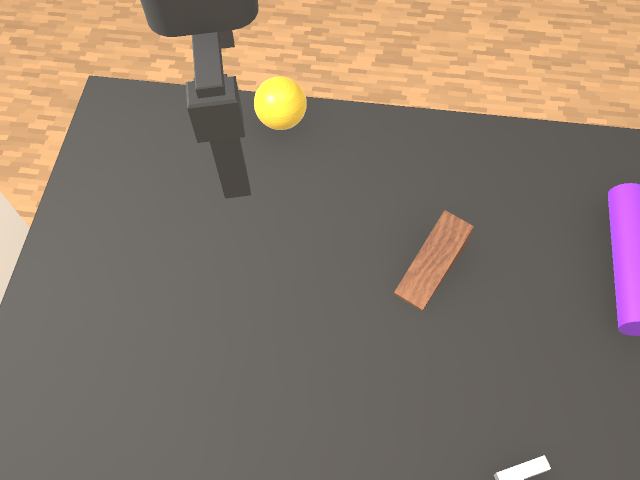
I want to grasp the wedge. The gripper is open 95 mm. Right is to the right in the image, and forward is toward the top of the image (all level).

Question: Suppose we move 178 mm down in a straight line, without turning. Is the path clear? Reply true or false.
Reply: false
